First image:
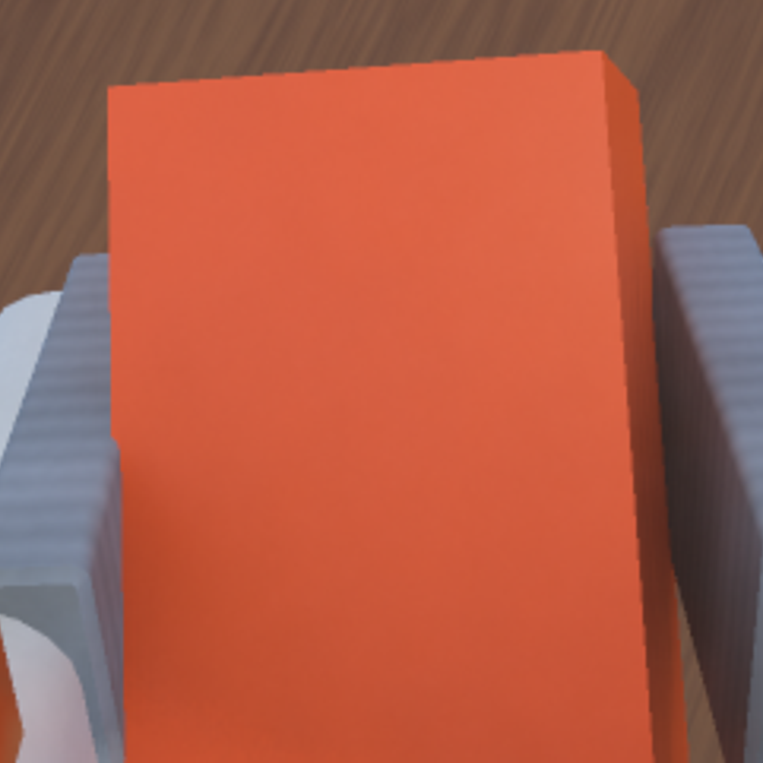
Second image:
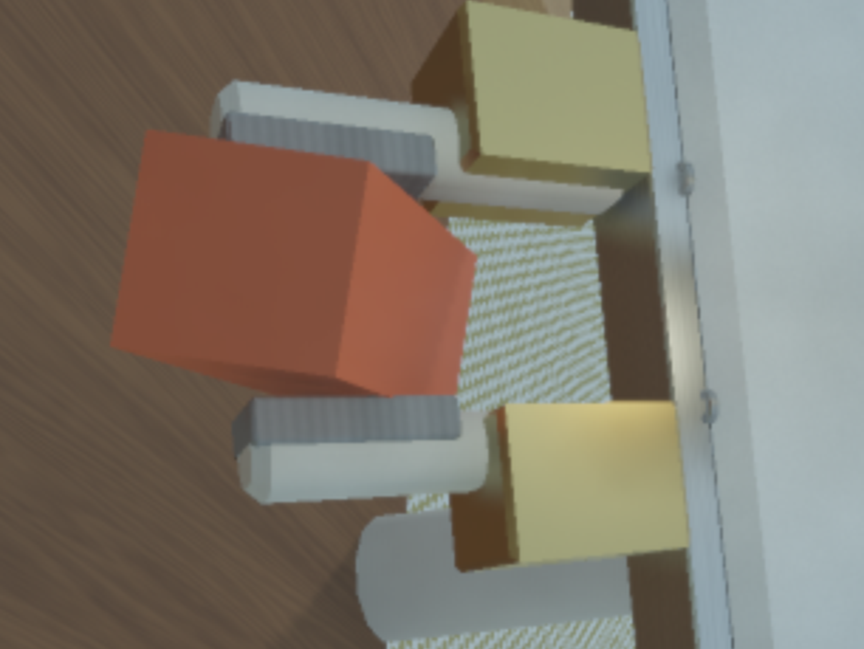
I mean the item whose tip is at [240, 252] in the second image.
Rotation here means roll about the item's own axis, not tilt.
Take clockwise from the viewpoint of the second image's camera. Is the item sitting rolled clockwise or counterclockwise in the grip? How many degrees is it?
14 degrees clockwise
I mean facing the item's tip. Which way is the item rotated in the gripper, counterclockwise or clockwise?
Clockwise
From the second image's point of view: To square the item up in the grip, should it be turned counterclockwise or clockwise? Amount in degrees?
14 degrees counterclockwise
